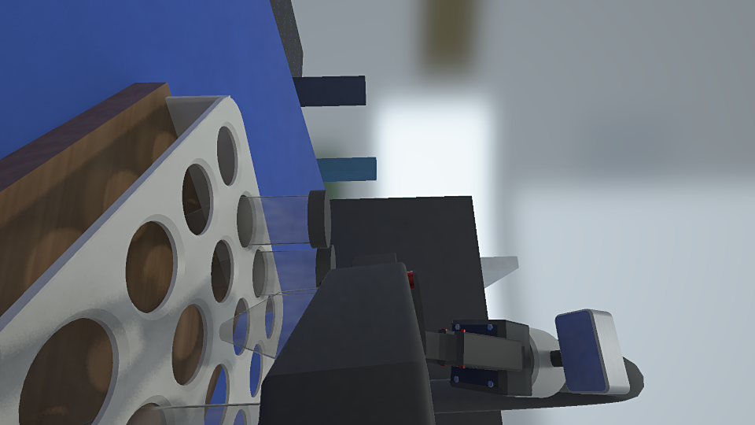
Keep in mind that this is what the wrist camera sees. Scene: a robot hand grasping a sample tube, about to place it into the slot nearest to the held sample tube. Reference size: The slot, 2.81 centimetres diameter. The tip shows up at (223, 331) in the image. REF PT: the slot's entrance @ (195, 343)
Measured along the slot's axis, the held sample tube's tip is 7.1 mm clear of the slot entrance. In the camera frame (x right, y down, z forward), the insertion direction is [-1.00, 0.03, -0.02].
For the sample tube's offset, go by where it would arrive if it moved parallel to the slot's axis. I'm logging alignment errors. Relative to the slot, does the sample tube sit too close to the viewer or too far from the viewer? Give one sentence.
It sits too far from the viewer.
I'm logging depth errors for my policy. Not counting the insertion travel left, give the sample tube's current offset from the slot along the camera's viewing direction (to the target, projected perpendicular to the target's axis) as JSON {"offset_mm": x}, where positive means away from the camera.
{"offset_mm": 7.1}
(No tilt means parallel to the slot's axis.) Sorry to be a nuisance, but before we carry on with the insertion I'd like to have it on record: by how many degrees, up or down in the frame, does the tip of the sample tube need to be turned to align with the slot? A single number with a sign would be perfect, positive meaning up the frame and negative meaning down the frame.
+4°
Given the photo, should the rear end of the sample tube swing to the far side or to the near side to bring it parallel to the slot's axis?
Far side
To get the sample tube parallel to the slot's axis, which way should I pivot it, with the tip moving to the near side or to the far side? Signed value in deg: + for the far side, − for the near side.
-4
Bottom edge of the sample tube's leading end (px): (222, 340)
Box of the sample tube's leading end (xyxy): [219, 323, 226, 340]
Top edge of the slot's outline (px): (199, 303)
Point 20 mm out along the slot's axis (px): (250, 341)
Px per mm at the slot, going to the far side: 1.2
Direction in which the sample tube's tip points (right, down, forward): [-0.99, 0.11, 0.03]
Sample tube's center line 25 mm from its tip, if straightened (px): (287, 329)
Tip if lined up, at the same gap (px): (214, 342)
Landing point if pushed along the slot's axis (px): (204, 332)
